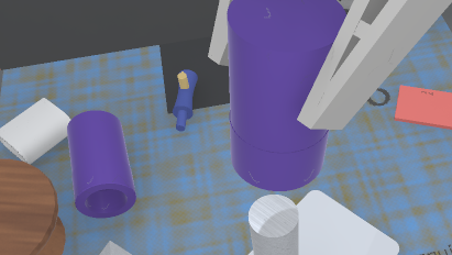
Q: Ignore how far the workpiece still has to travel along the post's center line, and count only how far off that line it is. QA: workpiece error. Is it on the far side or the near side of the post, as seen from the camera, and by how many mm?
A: Far side, 1.7 mm

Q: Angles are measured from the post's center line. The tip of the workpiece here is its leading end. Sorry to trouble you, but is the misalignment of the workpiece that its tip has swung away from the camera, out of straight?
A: No

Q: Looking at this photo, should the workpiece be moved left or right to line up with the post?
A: It should be moved left.

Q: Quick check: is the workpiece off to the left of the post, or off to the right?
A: It's off to the right.

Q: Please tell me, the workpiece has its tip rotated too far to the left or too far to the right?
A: Too far to the left.
